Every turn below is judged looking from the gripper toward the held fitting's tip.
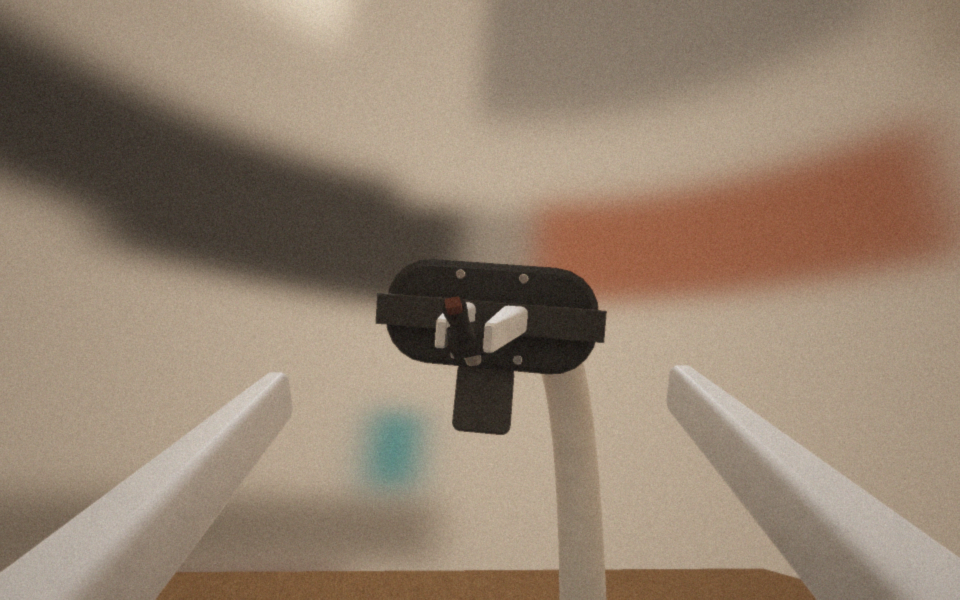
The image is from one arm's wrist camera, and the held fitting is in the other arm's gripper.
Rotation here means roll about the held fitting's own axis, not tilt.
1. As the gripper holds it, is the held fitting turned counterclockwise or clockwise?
Clockwise
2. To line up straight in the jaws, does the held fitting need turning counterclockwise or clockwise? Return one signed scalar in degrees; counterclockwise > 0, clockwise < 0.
18
